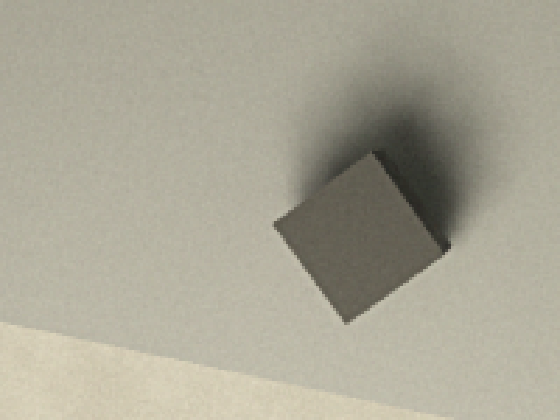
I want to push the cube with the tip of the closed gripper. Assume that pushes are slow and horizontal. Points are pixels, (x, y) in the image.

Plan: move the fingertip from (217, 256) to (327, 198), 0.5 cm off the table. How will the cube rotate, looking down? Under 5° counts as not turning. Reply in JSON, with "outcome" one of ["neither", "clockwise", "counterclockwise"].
{"outcome": "clockwise"}
